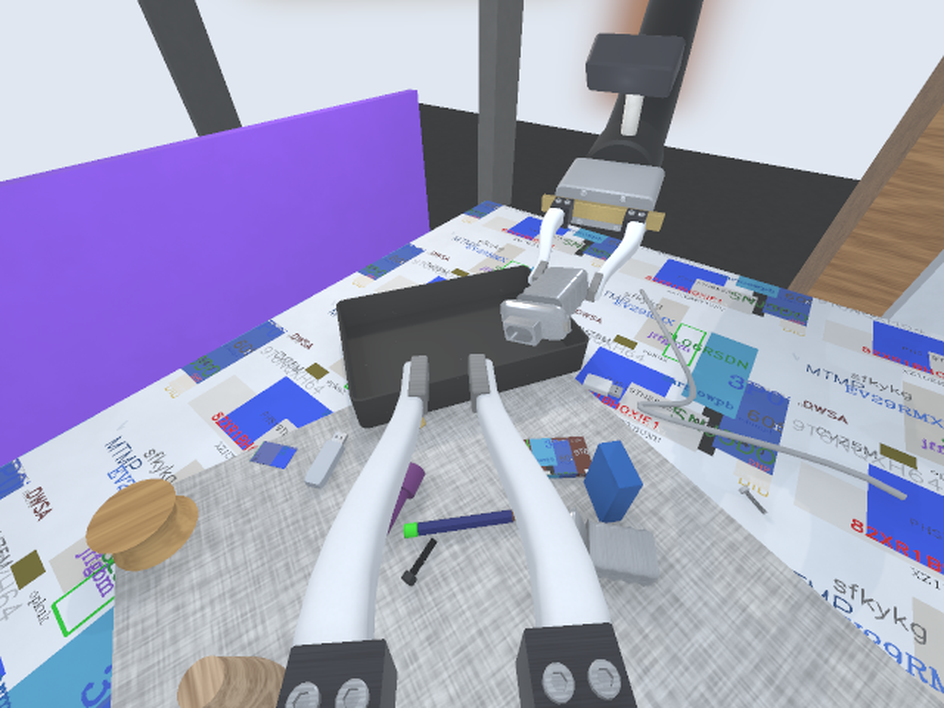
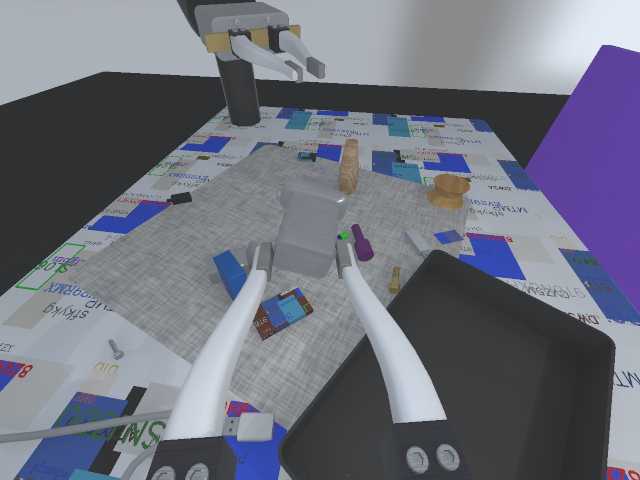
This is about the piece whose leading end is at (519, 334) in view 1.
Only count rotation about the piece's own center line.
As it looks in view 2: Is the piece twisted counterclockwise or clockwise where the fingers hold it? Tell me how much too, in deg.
Clockwise, 14.0°
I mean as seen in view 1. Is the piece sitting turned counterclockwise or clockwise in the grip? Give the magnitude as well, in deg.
Counterclockwise, 14.0°
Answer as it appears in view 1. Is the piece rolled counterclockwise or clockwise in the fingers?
Counterclockwise
